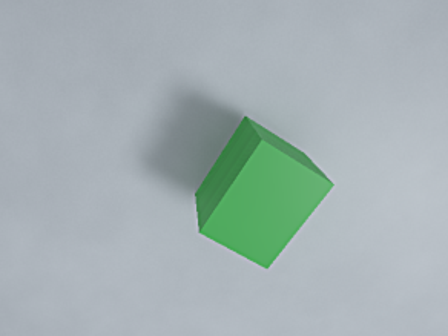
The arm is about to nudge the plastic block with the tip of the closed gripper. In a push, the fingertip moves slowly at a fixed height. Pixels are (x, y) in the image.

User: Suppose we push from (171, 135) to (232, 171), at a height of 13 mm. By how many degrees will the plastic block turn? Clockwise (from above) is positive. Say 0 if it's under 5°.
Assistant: 0

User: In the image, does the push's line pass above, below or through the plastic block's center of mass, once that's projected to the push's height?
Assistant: Through it

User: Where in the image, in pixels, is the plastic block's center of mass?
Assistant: (255, 189)

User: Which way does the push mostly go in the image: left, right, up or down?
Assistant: right
